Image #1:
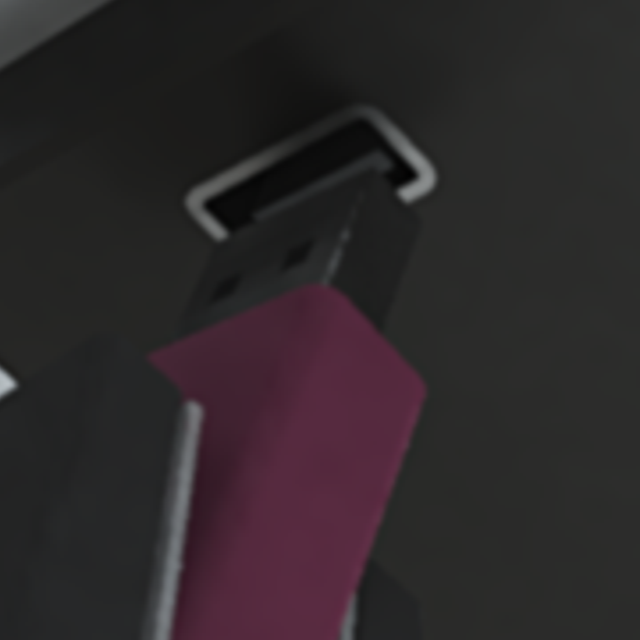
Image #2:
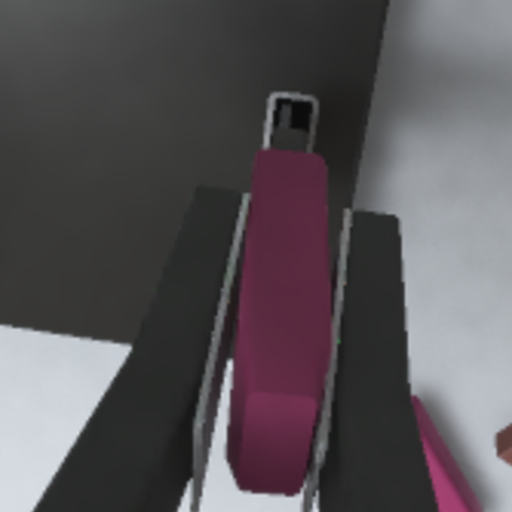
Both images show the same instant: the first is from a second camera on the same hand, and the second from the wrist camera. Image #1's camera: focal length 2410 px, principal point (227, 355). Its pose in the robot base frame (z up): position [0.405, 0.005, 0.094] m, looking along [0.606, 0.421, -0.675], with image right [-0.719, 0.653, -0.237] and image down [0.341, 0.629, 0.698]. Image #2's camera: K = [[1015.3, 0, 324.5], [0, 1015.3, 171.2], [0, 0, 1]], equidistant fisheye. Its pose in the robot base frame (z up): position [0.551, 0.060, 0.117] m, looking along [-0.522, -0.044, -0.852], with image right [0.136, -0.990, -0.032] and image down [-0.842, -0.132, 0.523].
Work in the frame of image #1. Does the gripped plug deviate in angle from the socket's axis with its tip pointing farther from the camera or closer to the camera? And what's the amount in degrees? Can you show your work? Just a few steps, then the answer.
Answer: If it were straight, the gripped plug would be seen about 44° from end-on
It's seen about 45° from end-on
Its back end leans 45 - 44 = 1° farther from the camera, so its tip points closer to the camera
So: closer, 1 deg

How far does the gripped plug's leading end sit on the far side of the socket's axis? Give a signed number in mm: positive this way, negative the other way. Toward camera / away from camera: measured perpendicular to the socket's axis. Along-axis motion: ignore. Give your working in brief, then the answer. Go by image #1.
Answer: Image #1: tip at (318, 230), socket at (308, 190)
Image #2: tip at (284, 166), socket at (288, 139)
Let g be the gap along the axis, d the offset away from image #1's camera, and s the offset to the right in image #1
s ≈ 1.2 mm
In image #1 it looks 1.9 mm out along the axis: 0.68 g + 0.73 d = 1.9
In image #2 it looks 3.8 mm out along the axis: 0.5 g - 0.71 d + 0.5 s = 3.8
Solving: g = 4.3 mm, d = -1.4 mm
So: -1.4

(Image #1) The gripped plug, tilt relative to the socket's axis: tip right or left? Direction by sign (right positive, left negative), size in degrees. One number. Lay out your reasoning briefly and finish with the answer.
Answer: Tip at (318, 230)
20 mm back along its center line: (204, 497)
If it were straight, that would be at (232, 501)
The difference has a component of 27.3 px left
At about 20.44 px/mm, that's 27.3 / 20.44 = 1.3 mm
Its back end leans asin(1.3 / 20) = 4° that way, so its tip points right
So: 4
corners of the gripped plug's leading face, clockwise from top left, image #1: (214, 239), (375, 162), (427, 221), (266, 293)
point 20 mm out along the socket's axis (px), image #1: (223, 448)
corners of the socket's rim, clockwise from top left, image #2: (275, 96), (313, 101), (301, 180), (265, 175)
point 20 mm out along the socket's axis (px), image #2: (278, 220)
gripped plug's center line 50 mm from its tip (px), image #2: (276, 419)
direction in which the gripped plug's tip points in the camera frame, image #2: [-0.02, -0.48, 0.88]
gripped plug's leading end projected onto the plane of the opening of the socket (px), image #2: (286, 150)
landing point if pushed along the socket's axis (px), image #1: (335, 178)
